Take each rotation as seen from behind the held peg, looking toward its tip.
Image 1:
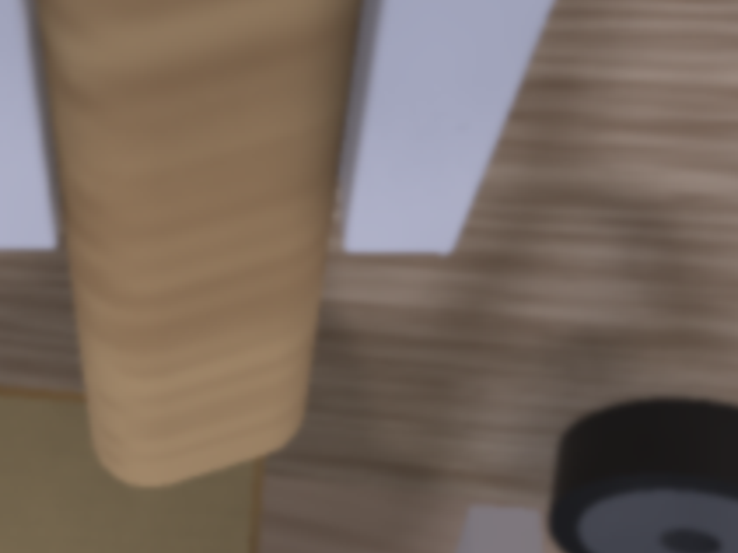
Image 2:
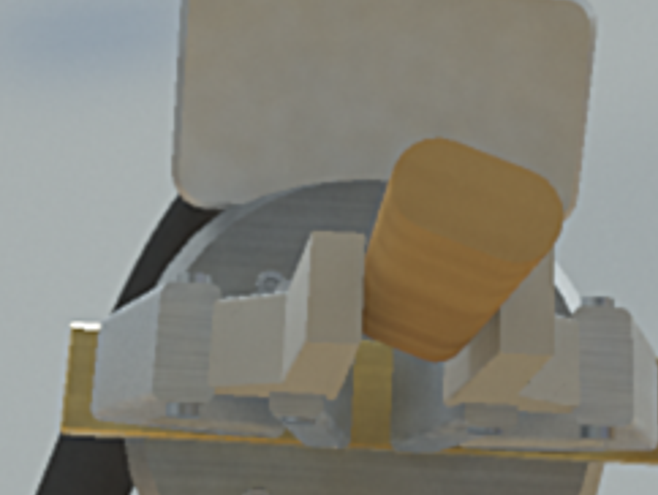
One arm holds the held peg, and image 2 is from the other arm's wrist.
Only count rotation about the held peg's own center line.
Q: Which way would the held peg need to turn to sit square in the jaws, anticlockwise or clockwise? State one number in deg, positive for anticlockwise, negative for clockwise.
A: -19
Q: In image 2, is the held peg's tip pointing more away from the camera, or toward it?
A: toward
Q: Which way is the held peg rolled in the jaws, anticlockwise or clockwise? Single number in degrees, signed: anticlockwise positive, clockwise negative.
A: 19
